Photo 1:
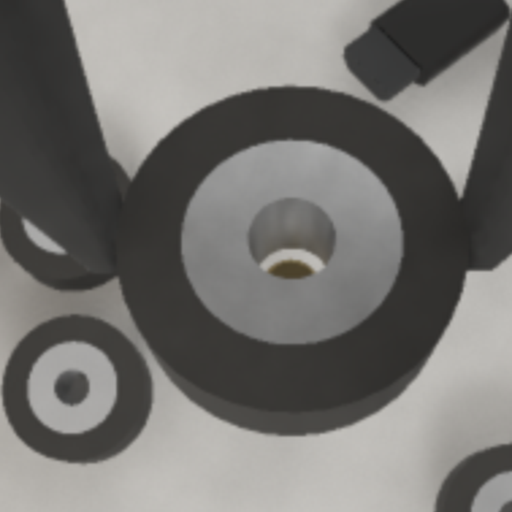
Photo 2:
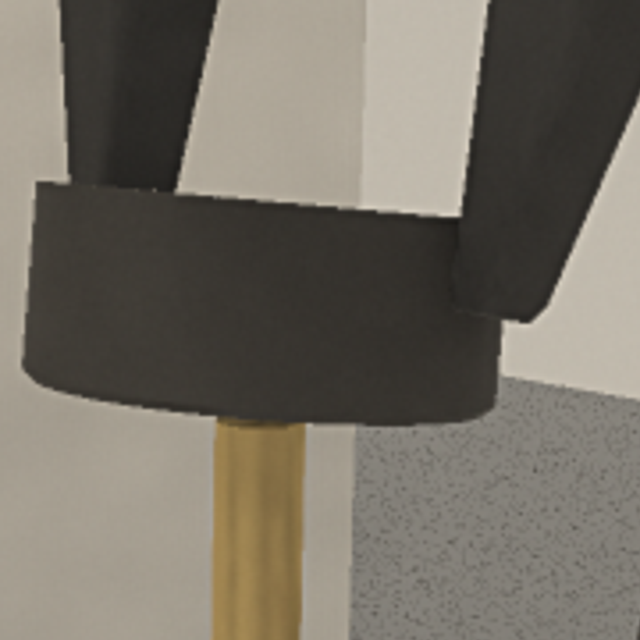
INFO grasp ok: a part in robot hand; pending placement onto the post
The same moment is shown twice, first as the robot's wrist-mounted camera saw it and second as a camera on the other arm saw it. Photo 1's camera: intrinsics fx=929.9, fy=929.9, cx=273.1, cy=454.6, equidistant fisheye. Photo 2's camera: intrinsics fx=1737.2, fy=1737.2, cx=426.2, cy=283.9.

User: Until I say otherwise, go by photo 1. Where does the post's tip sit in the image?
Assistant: (290, 286)
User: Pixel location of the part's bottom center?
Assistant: (292, 284)
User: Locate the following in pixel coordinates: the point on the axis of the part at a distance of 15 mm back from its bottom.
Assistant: (292, 241)
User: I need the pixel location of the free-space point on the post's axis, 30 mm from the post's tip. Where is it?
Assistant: (290, 217)
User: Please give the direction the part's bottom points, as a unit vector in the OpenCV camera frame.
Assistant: [0.02, 0.14, 0.99]
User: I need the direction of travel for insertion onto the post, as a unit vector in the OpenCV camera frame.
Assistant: [0.02, 0.05, 1.00]
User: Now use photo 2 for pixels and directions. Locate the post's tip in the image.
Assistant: (260, 414)
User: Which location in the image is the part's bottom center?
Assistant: (261, 392)
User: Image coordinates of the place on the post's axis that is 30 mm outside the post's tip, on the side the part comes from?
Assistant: (267, 60)
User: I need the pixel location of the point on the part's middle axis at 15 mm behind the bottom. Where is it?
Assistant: (276, 216)
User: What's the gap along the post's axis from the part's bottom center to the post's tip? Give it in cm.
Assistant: 0.19 cm
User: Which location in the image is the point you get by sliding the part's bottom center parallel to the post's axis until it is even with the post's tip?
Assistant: (261, 414)
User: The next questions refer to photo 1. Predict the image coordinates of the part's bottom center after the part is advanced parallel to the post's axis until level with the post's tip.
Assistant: (292, 287)
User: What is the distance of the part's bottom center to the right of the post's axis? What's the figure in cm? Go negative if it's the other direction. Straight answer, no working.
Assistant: +0.02
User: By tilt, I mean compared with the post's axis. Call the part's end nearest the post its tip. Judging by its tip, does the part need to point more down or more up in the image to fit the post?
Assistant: up
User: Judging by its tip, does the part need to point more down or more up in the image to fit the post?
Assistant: up
